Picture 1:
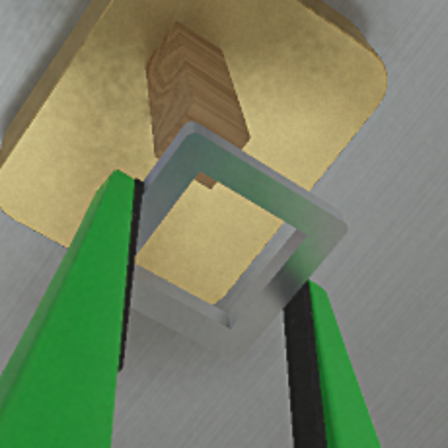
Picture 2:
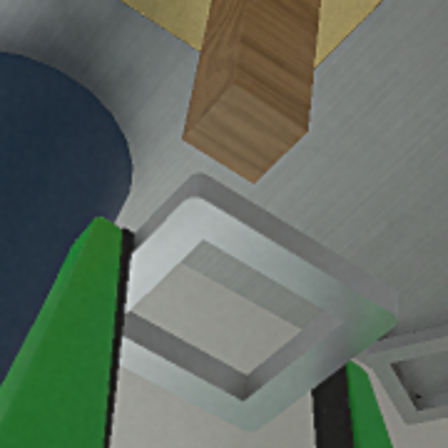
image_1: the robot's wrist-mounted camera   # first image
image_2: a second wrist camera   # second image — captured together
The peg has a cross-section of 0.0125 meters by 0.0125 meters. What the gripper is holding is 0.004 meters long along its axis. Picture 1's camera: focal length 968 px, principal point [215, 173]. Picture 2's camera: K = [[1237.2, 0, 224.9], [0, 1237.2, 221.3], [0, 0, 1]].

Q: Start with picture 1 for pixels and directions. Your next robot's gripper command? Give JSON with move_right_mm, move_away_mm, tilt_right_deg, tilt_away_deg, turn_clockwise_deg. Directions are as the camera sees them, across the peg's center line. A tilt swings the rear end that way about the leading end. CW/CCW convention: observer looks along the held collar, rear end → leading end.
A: {"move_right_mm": 1.4, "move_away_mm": -0.6, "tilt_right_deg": 0, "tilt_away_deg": 0, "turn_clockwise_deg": 0}
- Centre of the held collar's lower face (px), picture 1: [213, 239]
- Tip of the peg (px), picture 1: [202, 147]
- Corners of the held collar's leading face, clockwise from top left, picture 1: [189, 117], [345, 213], [234, 346], [80, 265]
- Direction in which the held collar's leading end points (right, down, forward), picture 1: [-0.10, -0.44, 0.89]
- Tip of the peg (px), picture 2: [244, 135]
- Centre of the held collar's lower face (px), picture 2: [228, 298]
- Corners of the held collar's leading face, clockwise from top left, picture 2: [197, 166], [403, 292], [254, 408], [63, 304]
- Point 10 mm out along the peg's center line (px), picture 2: [236, 183]
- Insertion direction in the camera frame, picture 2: [0.11, -0.68, 0.73]
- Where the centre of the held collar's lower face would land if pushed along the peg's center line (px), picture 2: [253, 131]
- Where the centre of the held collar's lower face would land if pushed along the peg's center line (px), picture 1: [195, 151]
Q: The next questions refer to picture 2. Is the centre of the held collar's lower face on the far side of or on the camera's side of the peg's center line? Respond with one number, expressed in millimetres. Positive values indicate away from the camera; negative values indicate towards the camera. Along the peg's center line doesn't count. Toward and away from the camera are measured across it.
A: -1.0
